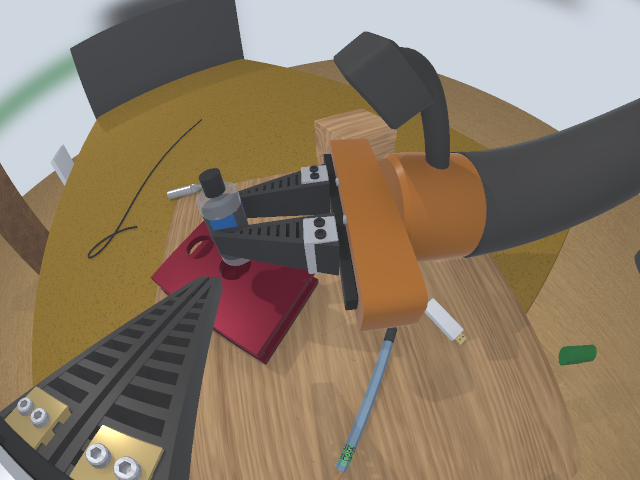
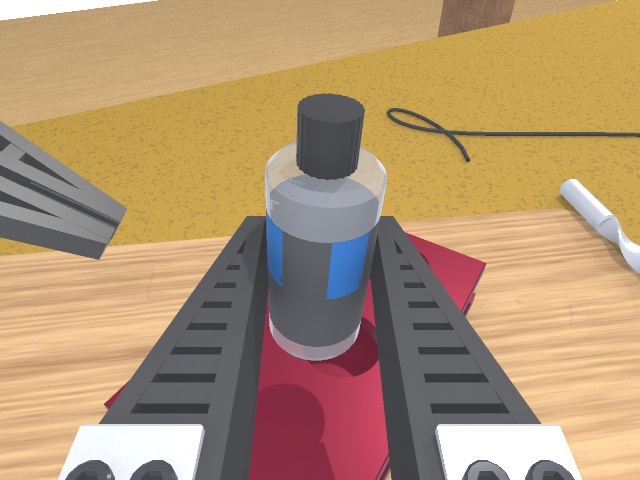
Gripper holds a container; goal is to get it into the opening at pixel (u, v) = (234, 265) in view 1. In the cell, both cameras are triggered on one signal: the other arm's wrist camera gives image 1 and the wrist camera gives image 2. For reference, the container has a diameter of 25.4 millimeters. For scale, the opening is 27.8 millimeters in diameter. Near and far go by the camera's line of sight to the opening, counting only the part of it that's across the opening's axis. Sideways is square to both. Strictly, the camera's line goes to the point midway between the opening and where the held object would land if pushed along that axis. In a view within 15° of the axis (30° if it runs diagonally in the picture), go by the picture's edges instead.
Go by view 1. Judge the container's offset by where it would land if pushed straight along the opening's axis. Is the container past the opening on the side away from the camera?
No
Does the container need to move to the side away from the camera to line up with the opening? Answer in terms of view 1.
Yes
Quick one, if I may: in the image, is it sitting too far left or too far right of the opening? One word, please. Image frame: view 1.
right
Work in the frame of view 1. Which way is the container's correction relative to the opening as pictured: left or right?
Left
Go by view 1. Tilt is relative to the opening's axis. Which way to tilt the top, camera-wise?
Toward the camera.
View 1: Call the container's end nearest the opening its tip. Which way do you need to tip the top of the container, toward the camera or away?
toward
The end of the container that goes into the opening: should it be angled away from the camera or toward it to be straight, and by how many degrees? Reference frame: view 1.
Away from the camera, 3°
